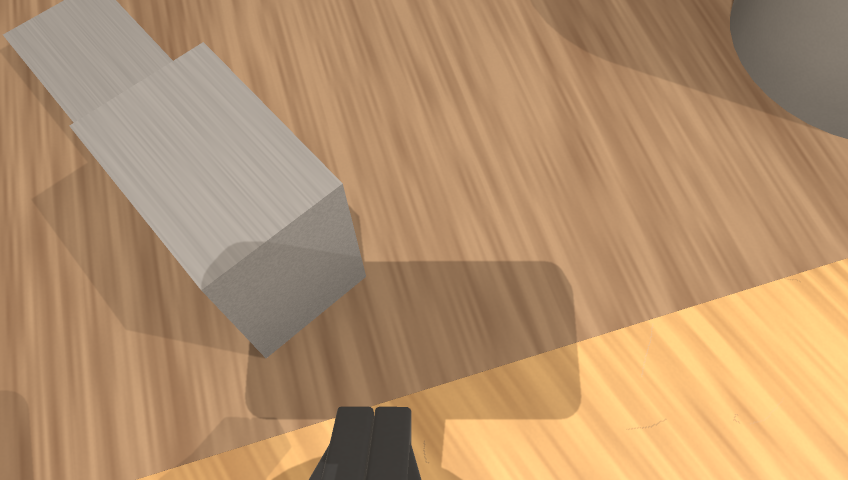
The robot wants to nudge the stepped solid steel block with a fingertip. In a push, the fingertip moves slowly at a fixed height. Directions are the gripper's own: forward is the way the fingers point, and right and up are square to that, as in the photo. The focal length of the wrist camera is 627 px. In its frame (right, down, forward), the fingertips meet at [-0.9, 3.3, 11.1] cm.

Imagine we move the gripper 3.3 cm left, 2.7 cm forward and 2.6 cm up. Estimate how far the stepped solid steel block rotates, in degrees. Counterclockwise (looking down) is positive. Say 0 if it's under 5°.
0
